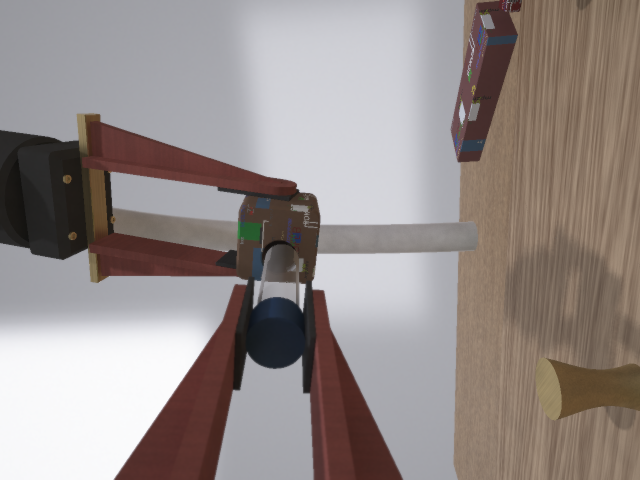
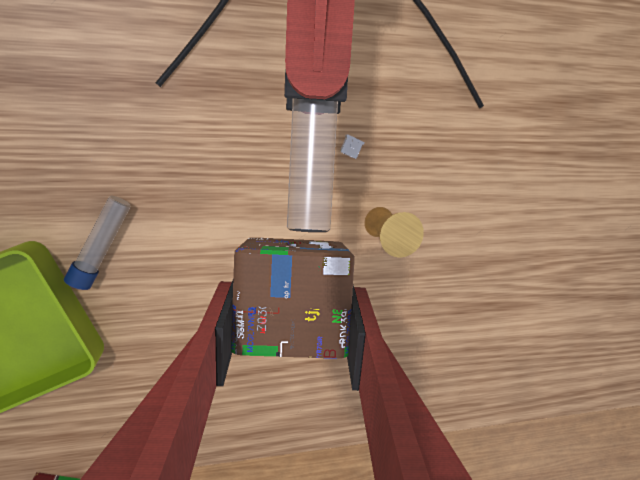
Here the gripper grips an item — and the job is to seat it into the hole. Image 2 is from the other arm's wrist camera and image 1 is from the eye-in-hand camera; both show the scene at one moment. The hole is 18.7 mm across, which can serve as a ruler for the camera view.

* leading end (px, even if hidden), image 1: x=282, y=259
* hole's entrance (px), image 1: x=279, y=257
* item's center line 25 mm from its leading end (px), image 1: x=280, y=280
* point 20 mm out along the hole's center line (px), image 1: x=278, y=273
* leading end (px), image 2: x=308, y=230
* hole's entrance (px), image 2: x=311, y=244
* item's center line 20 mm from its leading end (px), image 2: x=311, y=179
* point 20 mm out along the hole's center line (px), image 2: x=314, y=193
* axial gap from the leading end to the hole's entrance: 5.5 mm
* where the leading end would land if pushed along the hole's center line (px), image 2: x=307, y=244
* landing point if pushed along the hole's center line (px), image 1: x=282, y=255
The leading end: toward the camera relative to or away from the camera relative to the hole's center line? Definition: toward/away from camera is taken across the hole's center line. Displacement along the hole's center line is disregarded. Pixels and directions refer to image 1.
toward
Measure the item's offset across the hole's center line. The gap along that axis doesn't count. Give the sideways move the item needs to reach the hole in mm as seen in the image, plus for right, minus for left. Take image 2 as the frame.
+1.5 mm
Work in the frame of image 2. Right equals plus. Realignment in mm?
1.5 mm
